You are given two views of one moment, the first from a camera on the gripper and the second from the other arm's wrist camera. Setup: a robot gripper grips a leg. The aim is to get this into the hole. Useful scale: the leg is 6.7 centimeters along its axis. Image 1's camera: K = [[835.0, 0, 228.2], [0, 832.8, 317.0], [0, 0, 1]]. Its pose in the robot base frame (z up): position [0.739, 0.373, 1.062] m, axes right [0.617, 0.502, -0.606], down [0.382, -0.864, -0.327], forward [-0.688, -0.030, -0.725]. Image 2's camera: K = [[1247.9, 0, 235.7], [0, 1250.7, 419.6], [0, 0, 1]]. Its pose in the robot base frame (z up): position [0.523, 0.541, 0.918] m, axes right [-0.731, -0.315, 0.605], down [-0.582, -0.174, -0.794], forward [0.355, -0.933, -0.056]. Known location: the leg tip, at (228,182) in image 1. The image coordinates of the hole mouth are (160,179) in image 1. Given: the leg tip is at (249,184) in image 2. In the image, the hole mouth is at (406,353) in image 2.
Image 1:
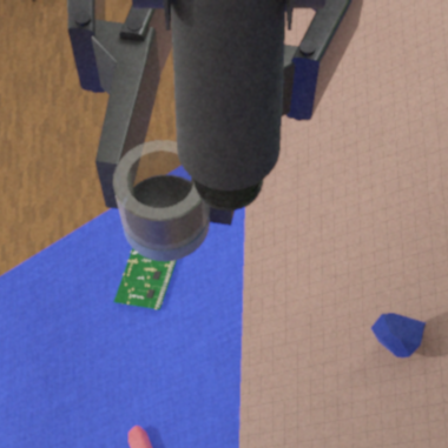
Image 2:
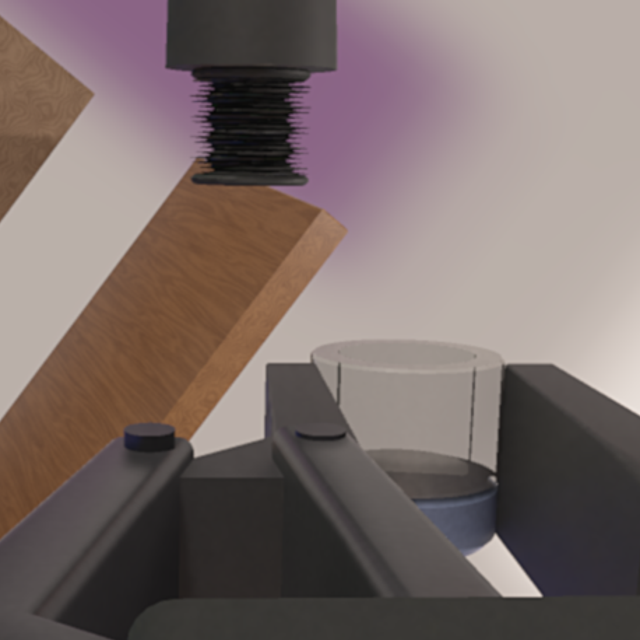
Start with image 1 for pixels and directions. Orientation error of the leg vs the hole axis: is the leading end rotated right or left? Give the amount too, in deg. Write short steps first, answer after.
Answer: Leading end at (228,182)
50 mm back along its center line: (228,26)
If it were straight, that would be at (228,26)
The difference has a component of 0.0 px right
At about 5.8 px/mm, that's 0.0 / 5.8 = 0.0 mm
Its back end leans asin(0.0 / 50) = 0° that way
Answer: 0 degrees

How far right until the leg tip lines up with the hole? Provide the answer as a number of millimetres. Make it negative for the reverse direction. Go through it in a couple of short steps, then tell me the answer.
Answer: Leading end at (228,182), hole at (160,179)
Gap along the axis ≈ 20.3 mm
Pushed straight in, it lands at (228,226)
Its miss has a component of 64.4 px right
Scale that way ≈ 3.95 px/mm
Offset = 64.4 / 3.95 = 16.3 mm
Answer: -16.3

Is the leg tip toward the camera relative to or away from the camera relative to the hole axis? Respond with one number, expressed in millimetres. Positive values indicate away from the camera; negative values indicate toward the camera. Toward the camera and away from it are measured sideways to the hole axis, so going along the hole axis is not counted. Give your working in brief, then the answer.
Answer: Image 1: leading end at (228,182), hole at (160,179)
Image 2: leading end at (249,184), hole at (406,353)
Let g be the gap along the axis, d the offset away from image 1's camera, and s the offset to the right in image 1
s ≈ 16.3 mm
In image 1 it looks -2.8 mm out along the axis: 0.54 g + 0.84 d - 0.06 s = -2.8
In image 2 it looks 21.2 mm out along the axis: 0.99 g - 0.14 d - 0.07 s = 21.2
Solving: g = 20.4 mm, d = -15.3 mm
Answer: -15.3
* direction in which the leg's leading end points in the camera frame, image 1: [0.00, 0.39, 0.92]
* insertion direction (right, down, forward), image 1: [0.00, 0.39, 0.92]
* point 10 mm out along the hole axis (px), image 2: (410,273)
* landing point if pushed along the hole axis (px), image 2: (247,339)

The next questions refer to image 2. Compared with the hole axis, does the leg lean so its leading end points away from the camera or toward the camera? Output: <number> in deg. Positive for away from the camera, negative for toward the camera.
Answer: 0
